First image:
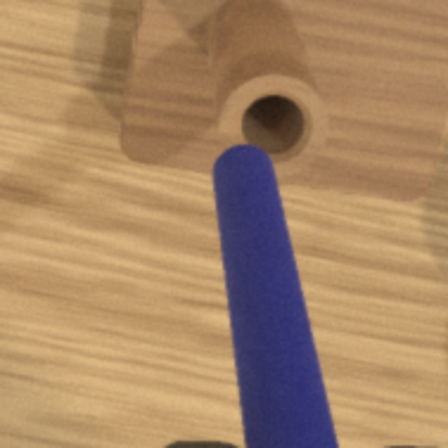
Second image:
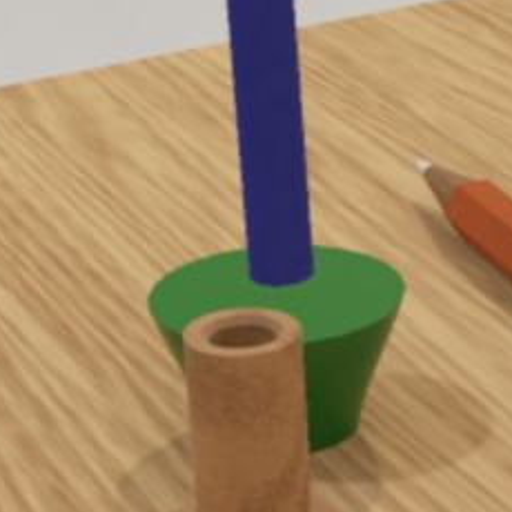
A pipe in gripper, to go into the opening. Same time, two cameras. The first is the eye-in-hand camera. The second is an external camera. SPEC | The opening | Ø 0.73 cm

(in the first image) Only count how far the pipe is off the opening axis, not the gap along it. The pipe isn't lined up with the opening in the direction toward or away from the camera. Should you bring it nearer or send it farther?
Nearer
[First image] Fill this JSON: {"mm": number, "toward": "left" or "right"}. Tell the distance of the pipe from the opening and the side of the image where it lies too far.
{"mm": 4, "toward": "left"}
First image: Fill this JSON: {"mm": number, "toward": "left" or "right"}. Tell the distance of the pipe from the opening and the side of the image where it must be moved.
{"mm": 4, "toward": "right"}
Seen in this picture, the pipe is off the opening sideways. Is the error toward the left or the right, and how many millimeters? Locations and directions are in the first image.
Toward the left, 4 mm
